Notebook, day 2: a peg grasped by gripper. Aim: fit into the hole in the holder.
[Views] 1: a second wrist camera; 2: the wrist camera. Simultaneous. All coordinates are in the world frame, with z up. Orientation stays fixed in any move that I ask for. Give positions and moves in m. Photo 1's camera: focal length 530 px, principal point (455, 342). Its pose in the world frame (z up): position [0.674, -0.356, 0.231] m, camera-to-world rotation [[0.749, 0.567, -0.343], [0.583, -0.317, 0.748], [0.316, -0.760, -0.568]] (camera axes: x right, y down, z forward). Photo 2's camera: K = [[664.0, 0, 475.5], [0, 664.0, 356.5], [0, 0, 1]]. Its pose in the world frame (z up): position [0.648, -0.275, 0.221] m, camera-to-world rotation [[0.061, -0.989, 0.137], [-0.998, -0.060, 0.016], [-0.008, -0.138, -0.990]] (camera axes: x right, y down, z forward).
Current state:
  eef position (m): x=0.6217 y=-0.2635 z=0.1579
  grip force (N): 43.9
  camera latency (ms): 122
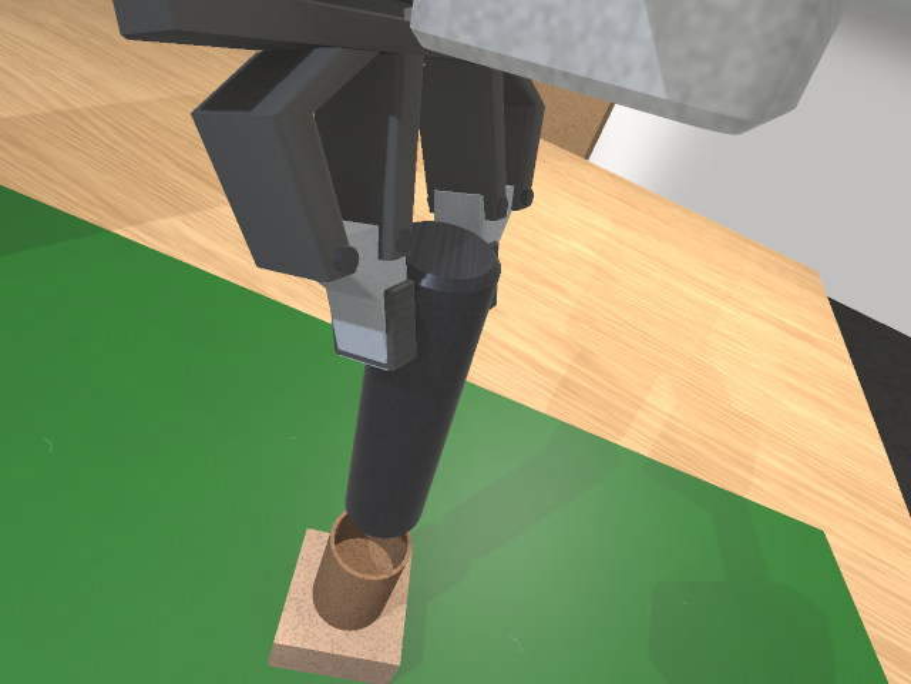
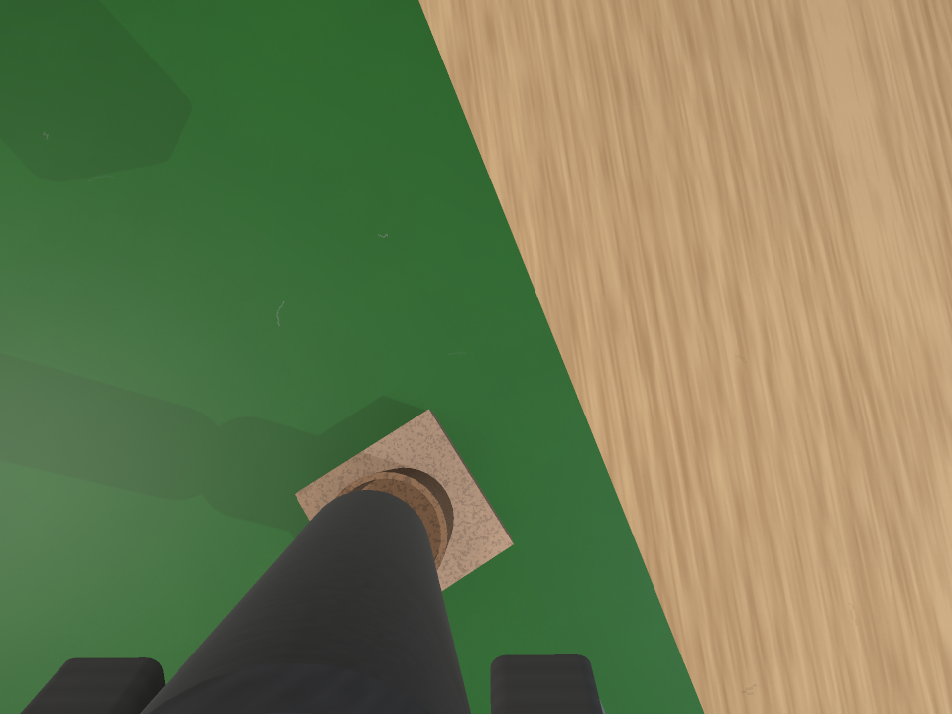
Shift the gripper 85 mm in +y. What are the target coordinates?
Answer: x=0.6217 y=-0.1785 z=0.1579
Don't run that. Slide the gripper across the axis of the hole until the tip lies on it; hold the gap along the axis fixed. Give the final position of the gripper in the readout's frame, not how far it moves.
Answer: x=0.6229 y=-0.2644 z=0.1579
